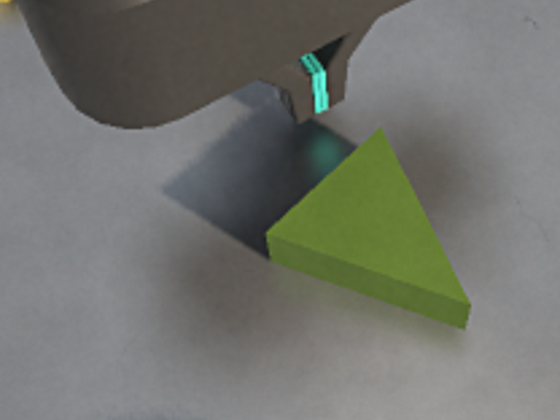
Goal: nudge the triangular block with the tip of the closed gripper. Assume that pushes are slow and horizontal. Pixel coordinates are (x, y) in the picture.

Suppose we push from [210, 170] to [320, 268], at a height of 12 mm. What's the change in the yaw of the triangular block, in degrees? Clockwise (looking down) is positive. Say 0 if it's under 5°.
-34
